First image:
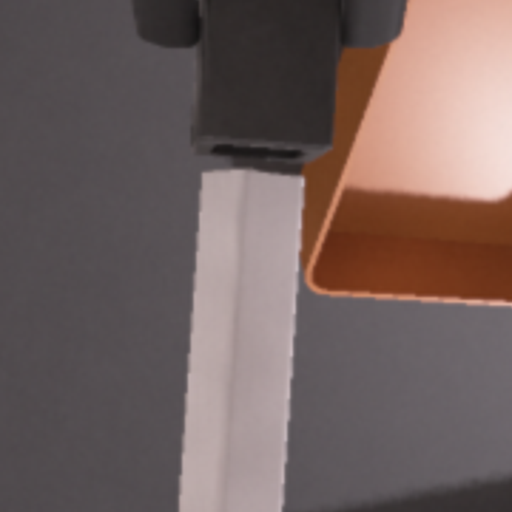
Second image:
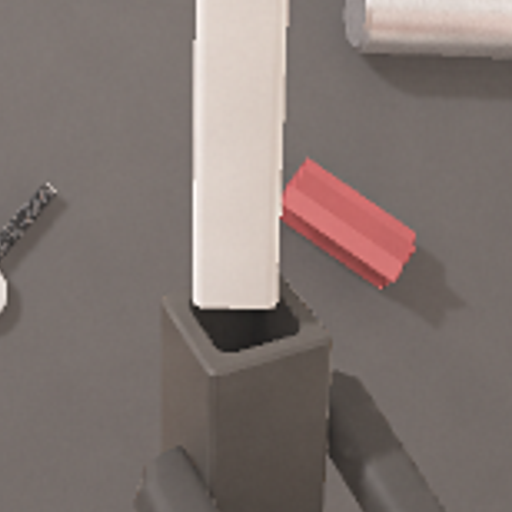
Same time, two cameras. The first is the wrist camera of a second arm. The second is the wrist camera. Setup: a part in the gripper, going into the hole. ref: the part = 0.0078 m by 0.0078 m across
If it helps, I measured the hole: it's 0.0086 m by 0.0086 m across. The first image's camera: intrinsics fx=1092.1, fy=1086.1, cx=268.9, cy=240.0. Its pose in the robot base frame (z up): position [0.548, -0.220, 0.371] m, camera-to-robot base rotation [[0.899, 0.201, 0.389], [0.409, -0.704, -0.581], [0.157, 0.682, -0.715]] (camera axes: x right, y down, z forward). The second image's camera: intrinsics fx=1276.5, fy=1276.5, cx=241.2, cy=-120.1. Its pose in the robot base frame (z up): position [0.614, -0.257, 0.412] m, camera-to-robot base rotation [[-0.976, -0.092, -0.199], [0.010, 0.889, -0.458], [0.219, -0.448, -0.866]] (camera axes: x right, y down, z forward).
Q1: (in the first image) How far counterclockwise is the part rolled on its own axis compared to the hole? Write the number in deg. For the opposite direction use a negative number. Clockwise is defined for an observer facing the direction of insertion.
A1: -25.7
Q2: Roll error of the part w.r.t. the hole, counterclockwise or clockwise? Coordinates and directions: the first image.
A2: Clockwise
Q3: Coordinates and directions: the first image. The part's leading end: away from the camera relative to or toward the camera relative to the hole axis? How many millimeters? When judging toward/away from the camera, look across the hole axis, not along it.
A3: 2 mm away
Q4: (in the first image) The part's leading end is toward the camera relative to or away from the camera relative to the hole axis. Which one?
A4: Away
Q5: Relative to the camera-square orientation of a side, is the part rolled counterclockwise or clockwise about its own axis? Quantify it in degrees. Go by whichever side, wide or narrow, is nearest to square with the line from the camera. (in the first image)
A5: 32.2° clockwise
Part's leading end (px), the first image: [253, 173]
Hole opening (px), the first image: [257, 152]
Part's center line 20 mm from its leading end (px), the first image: [239, 376]
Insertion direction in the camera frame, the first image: [0.06, -1.00, 0.04]
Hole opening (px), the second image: [244, 315]
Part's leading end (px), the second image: [235, 284]
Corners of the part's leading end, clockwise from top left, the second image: [195, 259], [275, 260], [277, 311], [191, 308]
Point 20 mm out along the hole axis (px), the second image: [249, 123]
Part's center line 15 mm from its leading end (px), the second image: [238, 142]
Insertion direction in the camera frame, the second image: [-0.02, 0.95, 0.31]
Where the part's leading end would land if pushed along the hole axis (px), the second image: [234, 300]
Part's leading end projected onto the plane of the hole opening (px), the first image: [254, 155]
